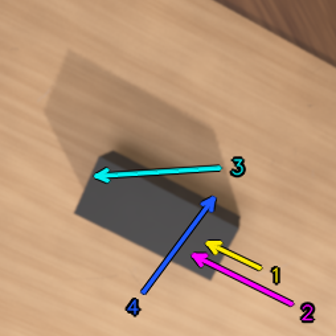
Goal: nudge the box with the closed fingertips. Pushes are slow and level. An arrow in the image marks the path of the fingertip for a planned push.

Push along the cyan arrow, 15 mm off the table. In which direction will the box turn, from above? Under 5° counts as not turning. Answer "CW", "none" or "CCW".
CCW
